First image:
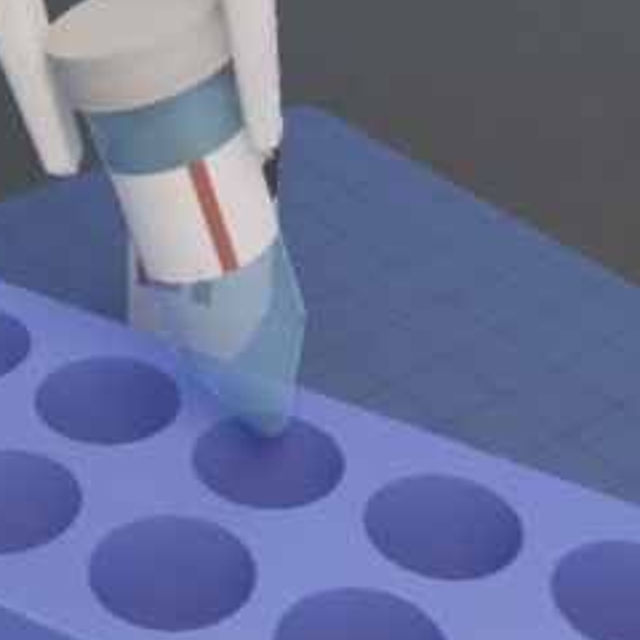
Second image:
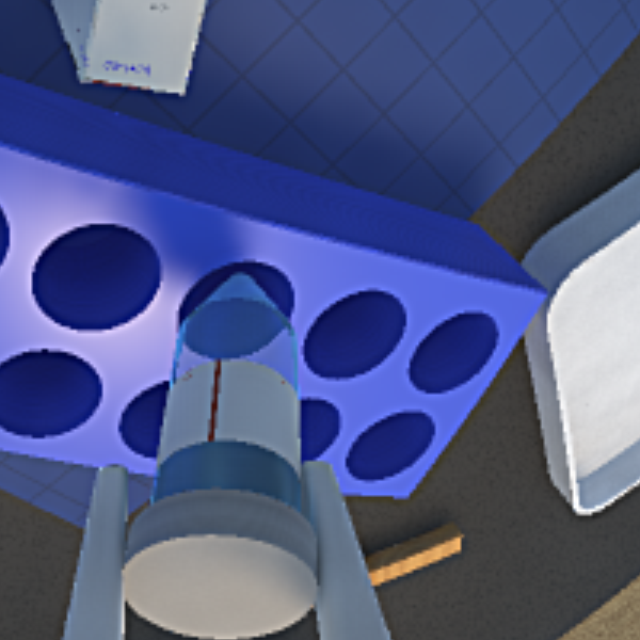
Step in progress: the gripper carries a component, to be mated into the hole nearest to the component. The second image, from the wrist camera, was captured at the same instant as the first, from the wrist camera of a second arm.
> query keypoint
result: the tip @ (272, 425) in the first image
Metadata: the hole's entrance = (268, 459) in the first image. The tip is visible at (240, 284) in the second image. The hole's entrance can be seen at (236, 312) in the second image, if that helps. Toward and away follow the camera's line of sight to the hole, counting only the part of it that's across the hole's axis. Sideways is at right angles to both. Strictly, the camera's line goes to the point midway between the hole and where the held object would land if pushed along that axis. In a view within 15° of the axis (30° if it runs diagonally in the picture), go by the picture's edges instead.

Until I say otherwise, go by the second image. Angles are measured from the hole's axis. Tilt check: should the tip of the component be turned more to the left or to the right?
left
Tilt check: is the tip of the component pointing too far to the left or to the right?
right
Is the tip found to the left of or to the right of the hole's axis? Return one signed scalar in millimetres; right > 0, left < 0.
3.5
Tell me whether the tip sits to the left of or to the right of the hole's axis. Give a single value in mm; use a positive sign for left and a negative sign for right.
-3.5
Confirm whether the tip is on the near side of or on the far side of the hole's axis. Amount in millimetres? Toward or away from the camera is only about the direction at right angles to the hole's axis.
Near side, 7.6 mm
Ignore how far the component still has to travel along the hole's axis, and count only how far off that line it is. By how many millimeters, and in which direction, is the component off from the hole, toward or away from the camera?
7.6 mm toward the camera
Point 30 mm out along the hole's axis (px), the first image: (279, 316)
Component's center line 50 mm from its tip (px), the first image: (189, 183)
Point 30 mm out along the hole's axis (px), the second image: (281, 400)
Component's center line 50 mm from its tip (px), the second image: (229, 452)
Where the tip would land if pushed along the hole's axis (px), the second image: (238, 281)
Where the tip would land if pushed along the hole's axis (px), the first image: (271, 430)
